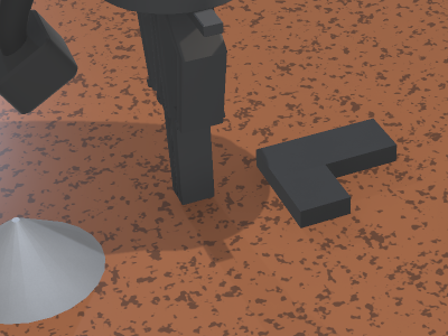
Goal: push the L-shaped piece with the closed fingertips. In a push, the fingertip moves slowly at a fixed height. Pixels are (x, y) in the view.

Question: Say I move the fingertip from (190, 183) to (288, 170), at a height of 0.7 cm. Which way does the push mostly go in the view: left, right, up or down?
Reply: right

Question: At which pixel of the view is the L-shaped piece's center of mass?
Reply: (322, 167)

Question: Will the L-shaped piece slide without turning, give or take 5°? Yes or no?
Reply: Yes
